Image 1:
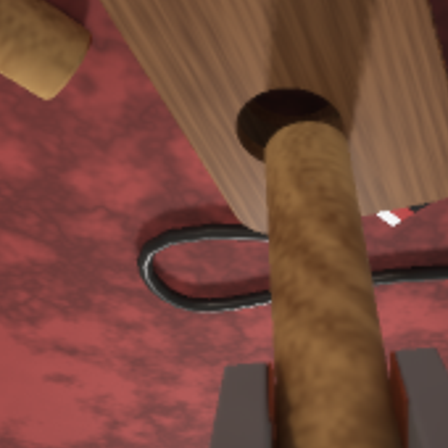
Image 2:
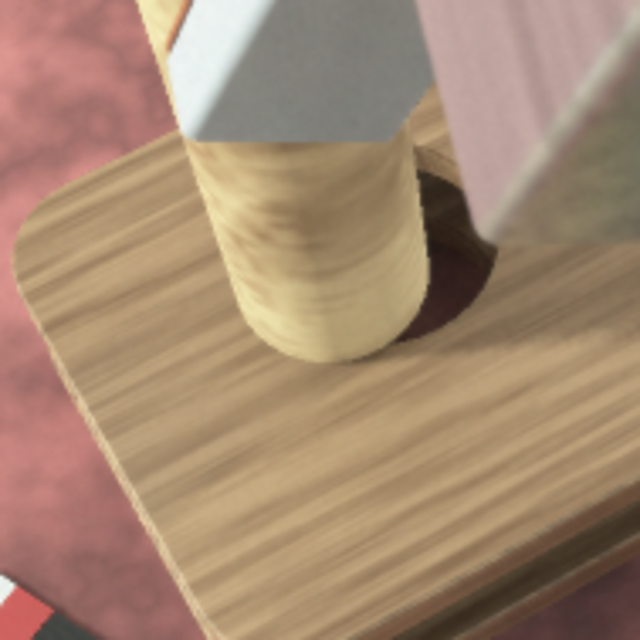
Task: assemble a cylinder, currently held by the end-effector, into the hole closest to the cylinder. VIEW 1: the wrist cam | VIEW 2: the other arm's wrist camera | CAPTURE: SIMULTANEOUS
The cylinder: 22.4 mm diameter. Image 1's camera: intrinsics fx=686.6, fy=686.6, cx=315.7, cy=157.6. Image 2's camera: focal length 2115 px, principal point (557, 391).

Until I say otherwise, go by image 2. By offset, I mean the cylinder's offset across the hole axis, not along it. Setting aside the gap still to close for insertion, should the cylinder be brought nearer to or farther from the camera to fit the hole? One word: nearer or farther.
farther
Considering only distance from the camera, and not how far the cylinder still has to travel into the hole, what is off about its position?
It is too close to the camera
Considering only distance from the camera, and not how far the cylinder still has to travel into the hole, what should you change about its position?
Move it farther from the camera
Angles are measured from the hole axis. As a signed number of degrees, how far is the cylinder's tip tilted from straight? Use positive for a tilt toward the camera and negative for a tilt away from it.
-6°
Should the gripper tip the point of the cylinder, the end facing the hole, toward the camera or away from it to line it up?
Toward the camera
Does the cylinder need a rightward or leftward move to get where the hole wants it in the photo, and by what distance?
Rightward, 6.1 mm
